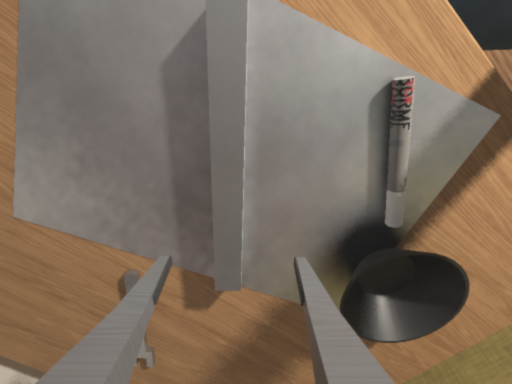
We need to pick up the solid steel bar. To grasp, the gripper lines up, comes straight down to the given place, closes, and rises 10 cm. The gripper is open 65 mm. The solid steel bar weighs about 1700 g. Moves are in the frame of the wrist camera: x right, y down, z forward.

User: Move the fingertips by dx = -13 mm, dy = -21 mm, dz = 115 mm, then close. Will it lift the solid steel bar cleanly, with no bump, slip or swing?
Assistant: No.
